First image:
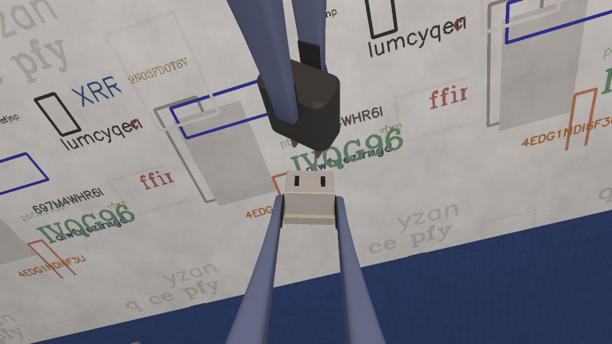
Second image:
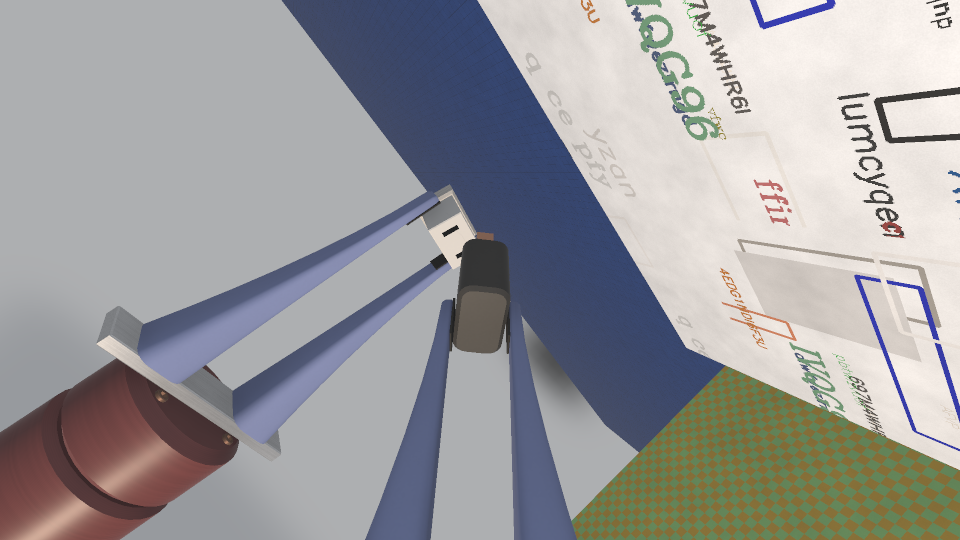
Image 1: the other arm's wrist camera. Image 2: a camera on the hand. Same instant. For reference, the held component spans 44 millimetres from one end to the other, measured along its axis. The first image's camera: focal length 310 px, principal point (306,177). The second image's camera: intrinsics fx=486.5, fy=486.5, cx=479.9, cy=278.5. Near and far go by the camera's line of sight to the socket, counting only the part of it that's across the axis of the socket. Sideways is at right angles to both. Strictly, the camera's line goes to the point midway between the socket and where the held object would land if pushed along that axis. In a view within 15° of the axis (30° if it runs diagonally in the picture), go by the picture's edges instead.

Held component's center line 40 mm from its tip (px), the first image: (298,87)
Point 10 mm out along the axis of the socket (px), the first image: (310,166)
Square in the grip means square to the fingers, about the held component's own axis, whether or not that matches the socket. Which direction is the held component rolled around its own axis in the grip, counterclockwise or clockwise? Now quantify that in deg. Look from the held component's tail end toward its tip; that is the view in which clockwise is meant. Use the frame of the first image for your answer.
Clockwise, 5°
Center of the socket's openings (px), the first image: (309,181)
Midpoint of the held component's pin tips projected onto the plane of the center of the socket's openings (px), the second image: (473,230)
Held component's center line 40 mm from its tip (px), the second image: (480,315)
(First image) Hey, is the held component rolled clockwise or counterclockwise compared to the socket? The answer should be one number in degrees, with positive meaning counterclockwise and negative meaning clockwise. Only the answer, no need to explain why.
-31
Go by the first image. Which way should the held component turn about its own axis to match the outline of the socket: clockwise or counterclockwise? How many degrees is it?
Counterclockwise, 31°
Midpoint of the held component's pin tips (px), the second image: (483,247)
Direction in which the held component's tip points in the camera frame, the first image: [0.10, 0.46, 0.88]
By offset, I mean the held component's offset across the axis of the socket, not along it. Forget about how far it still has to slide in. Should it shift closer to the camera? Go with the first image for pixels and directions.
Yes
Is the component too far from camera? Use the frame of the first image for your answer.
Yes
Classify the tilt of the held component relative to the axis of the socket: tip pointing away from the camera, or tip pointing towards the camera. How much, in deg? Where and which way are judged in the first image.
Away, 17°
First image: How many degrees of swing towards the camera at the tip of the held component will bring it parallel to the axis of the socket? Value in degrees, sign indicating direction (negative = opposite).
17
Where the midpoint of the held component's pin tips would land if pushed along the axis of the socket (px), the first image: (308,169)
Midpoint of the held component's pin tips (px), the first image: (308,148)
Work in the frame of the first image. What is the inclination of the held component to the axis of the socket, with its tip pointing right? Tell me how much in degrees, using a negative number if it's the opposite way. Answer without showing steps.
6
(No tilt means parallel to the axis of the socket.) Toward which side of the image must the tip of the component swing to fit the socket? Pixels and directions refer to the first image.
Left
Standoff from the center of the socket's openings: 13.9 mm
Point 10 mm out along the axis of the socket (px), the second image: (463,254)
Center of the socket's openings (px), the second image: (457,242)
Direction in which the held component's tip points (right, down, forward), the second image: [0.02, -0.60, 0.80]
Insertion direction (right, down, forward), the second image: [-0.28, -0.56, 0.78]
